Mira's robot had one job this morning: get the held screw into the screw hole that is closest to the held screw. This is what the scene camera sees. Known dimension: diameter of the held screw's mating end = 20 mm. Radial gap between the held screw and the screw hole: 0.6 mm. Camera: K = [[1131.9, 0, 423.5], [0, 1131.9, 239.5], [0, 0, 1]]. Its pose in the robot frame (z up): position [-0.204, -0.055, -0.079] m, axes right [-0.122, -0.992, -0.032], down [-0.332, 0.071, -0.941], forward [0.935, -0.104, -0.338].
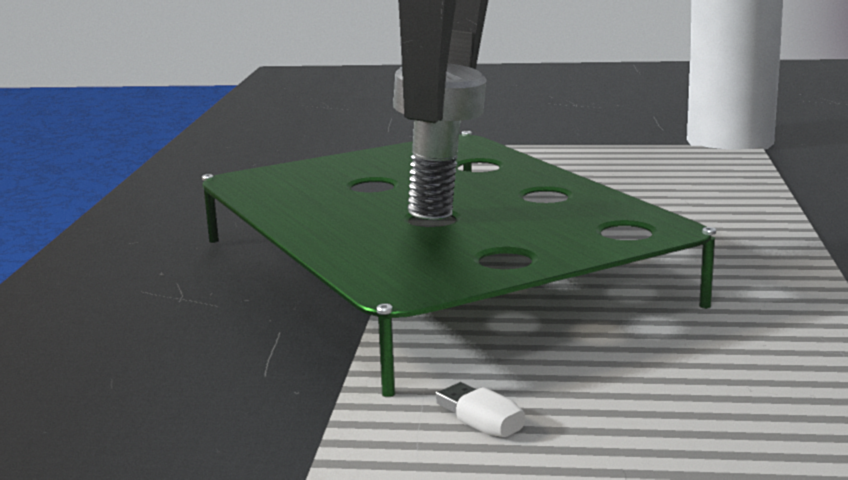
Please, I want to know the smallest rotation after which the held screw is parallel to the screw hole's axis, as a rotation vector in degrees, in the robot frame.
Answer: [-6, 3, 0]

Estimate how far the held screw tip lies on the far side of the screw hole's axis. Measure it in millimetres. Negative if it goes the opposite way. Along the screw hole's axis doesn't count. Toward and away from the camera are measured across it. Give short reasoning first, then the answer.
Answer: Tip at (430,212), screw hole at (432,217)
Gap along the axis ≈ 2.3 mm
Pushed straight in, it lands at (430,217)
Its miss has a component of 0.3 px to the near side
Scale that way ≈ 0.73 px/mm
Offset = 0.3 / 0.73 = 0.4 mm
Answer: -0.4

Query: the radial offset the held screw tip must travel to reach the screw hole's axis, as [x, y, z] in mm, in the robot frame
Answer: [0.3, -0.9, 0.0]

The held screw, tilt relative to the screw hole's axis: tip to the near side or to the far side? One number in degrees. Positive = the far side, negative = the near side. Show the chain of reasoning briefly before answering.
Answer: If it were straight, the held screw would be seen about 72° from end-on
It's seen about 70° from end-on
Its tail end leans 72 - 70 = 2° to the near side, so its tip points to the far side
Answer: 2

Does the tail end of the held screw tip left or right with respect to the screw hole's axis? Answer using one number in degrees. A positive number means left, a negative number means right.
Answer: -6

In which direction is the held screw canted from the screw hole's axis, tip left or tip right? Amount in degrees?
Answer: 6 degrees left
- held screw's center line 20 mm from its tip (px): (433,169)
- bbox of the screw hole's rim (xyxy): [408, 209, 456, 225]
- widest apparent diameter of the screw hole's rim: 48 px
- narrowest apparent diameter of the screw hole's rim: 15 px
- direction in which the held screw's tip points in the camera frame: [-0.07, 0.93, 0.37]
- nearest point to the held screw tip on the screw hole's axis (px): (432,212)
